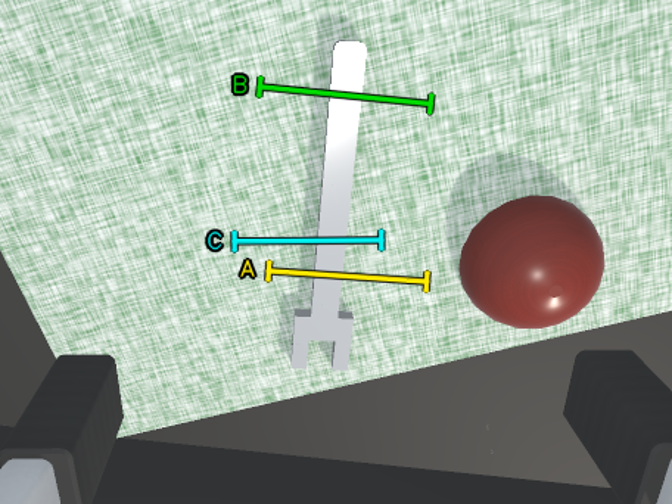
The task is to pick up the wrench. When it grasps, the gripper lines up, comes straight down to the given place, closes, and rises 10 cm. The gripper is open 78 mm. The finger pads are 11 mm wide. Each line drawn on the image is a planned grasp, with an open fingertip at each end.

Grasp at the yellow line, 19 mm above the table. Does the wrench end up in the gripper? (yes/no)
no
